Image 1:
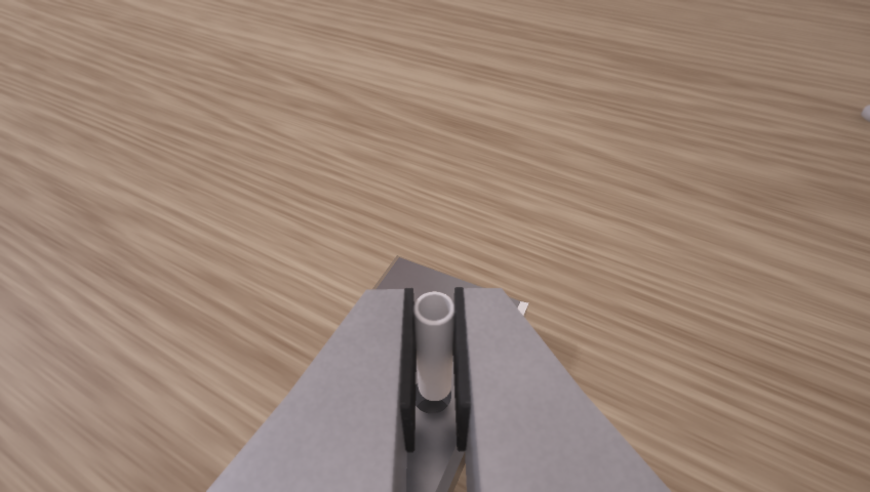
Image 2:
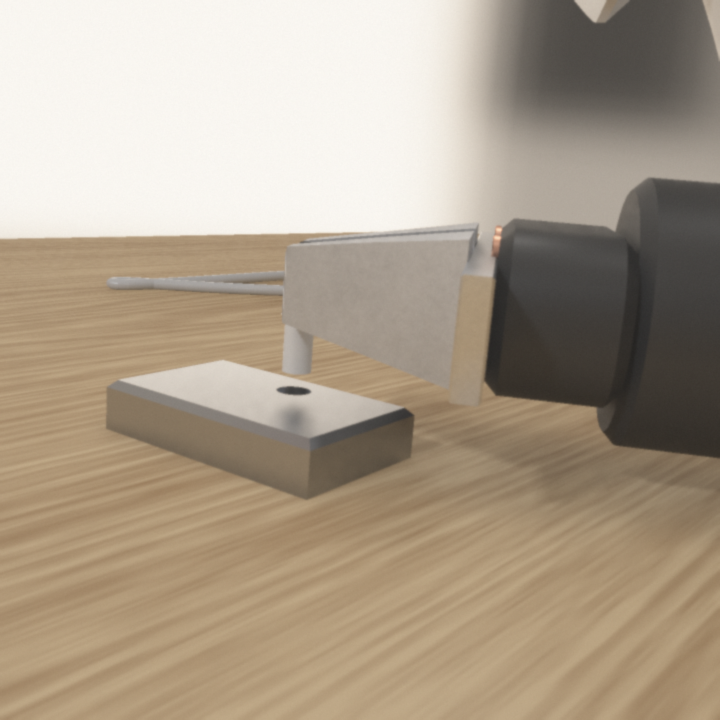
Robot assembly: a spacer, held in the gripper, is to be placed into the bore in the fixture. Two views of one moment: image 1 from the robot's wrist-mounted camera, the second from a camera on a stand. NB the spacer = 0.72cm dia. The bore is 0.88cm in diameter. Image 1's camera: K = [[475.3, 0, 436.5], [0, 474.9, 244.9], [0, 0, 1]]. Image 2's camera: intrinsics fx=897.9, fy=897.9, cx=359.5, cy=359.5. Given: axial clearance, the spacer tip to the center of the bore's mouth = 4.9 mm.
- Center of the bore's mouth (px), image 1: (432,394)
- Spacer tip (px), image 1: (434,385)
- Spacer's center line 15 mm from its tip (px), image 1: (434,348)
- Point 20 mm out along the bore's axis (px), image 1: (431,347)
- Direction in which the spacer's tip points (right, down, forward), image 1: [0.00, 0.69, 0.72]
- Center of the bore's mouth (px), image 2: (293,390)
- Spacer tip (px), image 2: (296,371)
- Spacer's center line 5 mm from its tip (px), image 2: (297,351)
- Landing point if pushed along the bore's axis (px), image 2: (295,390)
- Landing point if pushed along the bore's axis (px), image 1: (434,395)
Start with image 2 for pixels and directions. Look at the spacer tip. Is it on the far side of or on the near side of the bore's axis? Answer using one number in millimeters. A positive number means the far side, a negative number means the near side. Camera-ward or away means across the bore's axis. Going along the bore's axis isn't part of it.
0.6
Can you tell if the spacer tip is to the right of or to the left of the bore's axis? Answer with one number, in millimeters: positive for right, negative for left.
0.4
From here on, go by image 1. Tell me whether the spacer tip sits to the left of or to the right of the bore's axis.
Right
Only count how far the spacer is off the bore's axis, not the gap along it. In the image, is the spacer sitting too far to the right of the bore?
Yes
